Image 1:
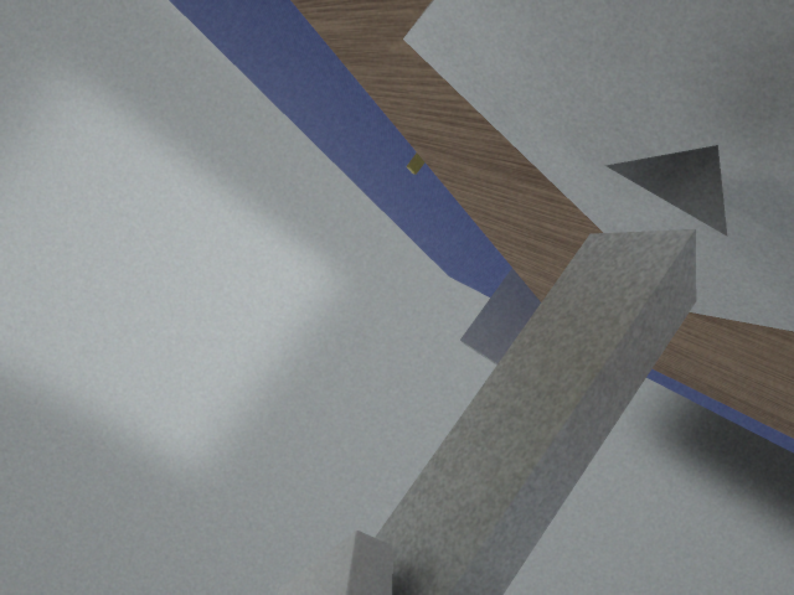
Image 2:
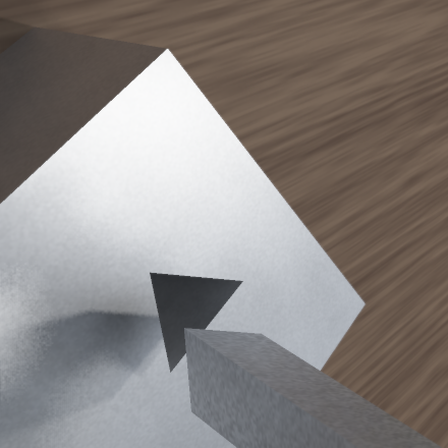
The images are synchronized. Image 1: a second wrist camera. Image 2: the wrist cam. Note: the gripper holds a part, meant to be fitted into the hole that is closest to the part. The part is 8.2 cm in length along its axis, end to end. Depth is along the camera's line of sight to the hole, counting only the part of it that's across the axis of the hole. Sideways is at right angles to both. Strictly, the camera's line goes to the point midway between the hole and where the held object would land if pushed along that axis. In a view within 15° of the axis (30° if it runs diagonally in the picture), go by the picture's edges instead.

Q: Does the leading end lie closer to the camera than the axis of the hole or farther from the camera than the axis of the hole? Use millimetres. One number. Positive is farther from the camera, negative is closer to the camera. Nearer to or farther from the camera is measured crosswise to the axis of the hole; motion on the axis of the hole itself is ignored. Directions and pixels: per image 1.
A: -5

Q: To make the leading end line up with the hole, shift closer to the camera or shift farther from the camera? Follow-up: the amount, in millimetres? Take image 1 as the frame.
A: 5 mm farther
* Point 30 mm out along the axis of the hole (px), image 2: (297, 358)
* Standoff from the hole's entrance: 13 mm
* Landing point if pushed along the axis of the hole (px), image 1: (711, 179)
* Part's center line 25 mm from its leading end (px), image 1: (557, 402)
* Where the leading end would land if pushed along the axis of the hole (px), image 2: (169, 335)
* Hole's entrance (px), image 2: (190, 308)
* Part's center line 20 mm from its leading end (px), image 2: (285, 407)
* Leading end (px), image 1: (657, 256)

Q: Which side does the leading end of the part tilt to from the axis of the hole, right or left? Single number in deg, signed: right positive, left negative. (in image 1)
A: -1

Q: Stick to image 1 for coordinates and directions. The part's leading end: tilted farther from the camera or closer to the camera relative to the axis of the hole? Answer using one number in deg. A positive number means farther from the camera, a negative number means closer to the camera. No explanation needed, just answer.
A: 5

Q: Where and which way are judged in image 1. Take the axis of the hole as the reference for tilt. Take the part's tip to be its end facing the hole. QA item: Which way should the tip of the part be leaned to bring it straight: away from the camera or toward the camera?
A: The tip should be leaned 5° toward the camera.

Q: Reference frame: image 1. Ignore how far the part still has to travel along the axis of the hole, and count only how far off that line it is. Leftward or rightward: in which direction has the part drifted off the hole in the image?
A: Rightward
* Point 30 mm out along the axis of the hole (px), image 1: (564, 345)

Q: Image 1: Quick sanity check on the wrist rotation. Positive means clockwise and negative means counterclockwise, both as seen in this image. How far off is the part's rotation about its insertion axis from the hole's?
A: 3°

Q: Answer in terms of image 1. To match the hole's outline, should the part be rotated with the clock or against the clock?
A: against
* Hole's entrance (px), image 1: (679, 184)
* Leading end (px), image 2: (213, 357)
